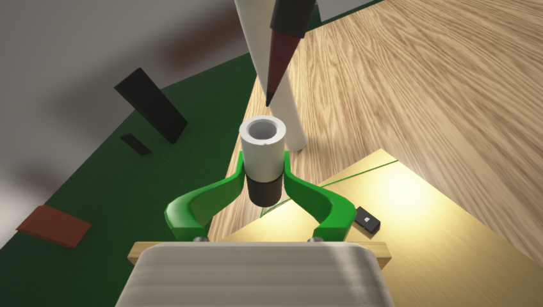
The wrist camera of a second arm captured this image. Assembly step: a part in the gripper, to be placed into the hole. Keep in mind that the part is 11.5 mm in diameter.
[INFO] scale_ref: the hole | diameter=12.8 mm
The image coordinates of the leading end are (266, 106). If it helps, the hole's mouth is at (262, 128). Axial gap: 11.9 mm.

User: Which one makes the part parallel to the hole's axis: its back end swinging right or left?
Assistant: left
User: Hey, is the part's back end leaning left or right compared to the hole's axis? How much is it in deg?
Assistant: right, 15°
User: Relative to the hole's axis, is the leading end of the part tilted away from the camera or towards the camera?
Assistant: towards
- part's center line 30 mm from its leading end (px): (290, 18)
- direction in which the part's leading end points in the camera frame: [-0.26, 0.76, 0.60]
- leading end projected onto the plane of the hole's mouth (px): (267, 129)
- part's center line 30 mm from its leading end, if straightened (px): (265, 16)
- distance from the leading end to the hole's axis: 2 mm
